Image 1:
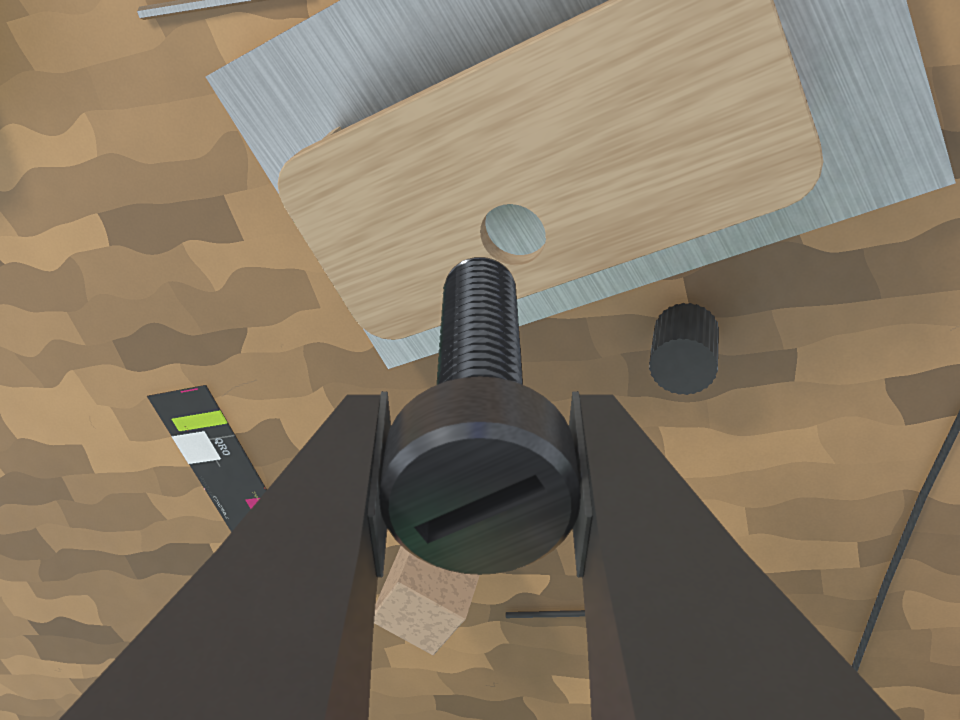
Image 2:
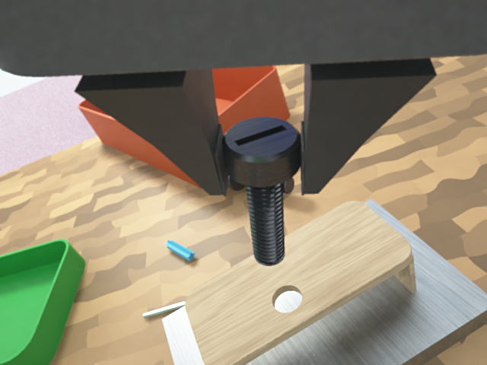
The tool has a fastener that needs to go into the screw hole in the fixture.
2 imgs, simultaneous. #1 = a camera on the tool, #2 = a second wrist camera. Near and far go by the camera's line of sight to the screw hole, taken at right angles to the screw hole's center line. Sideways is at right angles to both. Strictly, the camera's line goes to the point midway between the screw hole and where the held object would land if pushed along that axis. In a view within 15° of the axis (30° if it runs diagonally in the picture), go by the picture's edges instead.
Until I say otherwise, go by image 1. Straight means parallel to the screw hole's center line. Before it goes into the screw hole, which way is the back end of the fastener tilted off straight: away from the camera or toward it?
The back end is tilted 6° toward the camera.
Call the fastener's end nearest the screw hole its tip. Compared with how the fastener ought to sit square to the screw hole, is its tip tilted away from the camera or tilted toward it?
Away from the camera
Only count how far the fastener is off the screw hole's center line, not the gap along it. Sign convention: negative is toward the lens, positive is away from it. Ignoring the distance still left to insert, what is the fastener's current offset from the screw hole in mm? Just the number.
-3.2
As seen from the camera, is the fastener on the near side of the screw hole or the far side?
near
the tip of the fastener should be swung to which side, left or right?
right
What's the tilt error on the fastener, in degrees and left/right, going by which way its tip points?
12° left
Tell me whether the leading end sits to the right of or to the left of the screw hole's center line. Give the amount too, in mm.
left, 1.5 mm
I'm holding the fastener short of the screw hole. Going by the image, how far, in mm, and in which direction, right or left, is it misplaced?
1.5 mm, left
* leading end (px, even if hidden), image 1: (479, 288)
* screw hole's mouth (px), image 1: (512, 235)
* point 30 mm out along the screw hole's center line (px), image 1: (484, 293)
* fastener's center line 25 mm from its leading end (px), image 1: (479, 350)
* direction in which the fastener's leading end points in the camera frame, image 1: [0.00, -0.54, 0.84]
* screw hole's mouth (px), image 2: (286, 298)
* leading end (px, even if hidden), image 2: (269, 254)
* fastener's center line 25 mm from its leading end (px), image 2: (266, 218)
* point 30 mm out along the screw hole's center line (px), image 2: (271, 264)
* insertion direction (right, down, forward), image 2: [0.32, 0.73, 0.61]
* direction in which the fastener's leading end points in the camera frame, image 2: [0.09, 0.77, 0.64]
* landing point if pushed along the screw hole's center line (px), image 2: (286, 292)
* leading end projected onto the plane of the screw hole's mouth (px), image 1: (512, 222)
